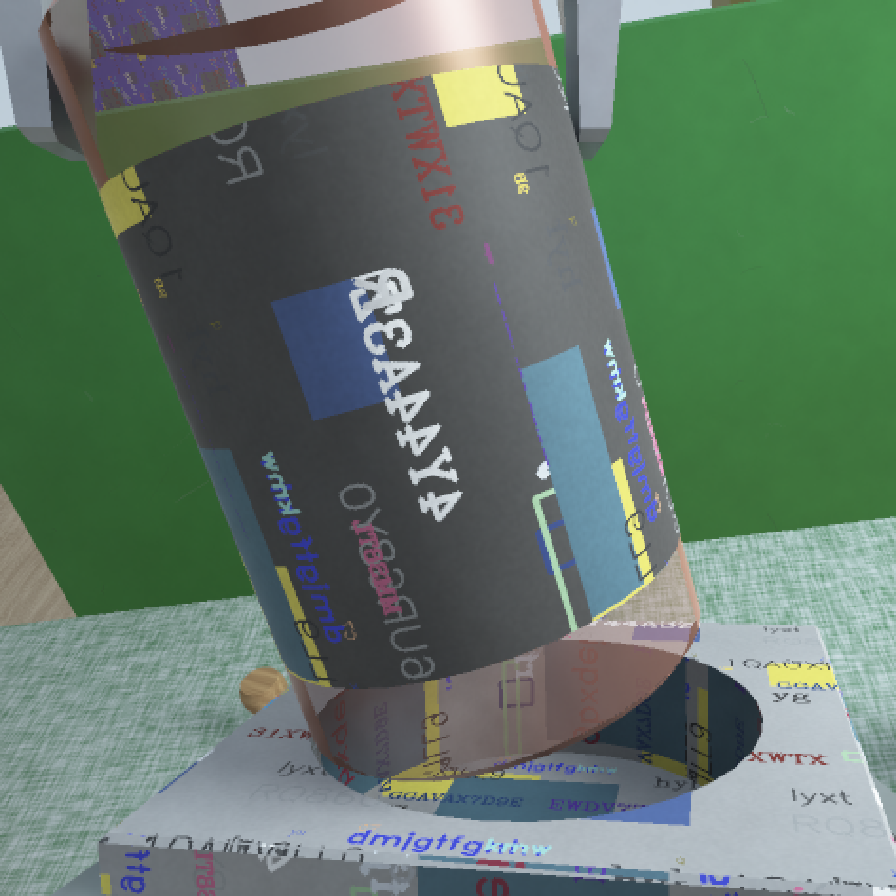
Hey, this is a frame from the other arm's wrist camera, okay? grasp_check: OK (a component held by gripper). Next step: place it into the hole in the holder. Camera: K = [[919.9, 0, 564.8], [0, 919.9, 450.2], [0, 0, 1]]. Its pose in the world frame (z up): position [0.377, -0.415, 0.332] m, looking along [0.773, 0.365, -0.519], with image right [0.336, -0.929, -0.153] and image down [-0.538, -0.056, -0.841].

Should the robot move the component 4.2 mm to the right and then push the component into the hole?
No. Tilt the component's rear end 15° to the right and 7° further from the camera, pivoting on its leading end. Then make that move, and slide it straight in.
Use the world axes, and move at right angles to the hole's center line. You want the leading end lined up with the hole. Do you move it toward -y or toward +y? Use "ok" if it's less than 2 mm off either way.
-y
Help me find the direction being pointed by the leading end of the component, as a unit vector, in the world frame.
[-0.22, -0.21, -0.95]
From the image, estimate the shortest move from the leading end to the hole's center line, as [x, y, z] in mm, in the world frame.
[2.9, -3.1, -1.3]
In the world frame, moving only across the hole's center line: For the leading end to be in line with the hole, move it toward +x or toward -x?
+x
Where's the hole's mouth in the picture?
(538, 708)
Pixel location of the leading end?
(509, 663)
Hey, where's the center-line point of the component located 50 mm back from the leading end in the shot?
(406, 346)
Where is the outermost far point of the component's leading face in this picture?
(504, 593)
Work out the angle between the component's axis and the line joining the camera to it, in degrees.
65°
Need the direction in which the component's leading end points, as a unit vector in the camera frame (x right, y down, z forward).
[0.27, 0.93, 0.24]
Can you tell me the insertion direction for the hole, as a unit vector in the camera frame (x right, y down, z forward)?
[0.02, 0.99, 0.11]
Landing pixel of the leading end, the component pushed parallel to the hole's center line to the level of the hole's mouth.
(511, 714)
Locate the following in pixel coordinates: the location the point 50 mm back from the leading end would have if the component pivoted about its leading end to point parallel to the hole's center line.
(499, 330)
